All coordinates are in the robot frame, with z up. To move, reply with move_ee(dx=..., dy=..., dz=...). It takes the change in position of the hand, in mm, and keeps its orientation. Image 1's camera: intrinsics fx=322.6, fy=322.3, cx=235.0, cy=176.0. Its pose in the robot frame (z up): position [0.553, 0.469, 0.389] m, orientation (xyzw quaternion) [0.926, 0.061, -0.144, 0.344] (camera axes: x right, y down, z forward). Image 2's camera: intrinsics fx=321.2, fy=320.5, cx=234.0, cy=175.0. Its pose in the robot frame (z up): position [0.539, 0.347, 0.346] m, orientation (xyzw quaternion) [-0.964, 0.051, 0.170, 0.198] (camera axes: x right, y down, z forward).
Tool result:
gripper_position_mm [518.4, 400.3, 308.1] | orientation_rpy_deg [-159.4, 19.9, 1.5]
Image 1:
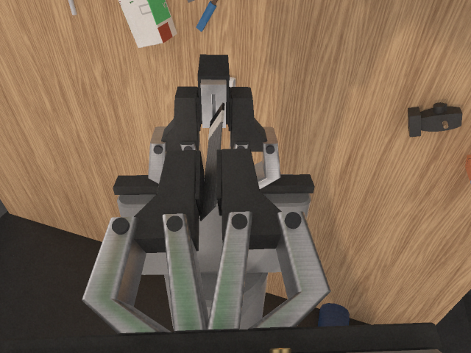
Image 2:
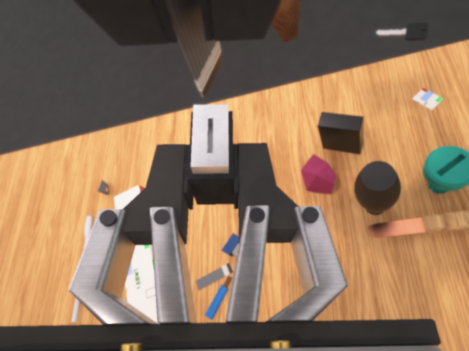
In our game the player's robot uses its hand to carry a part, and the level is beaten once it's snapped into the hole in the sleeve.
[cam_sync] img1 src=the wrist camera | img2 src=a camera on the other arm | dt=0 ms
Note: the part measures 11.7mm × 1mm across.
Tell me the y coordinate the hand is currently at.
400.3 mm

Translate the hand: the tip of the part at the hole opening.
move_ee(dx=-7.6, dy=-7.0, dz=-15.4)
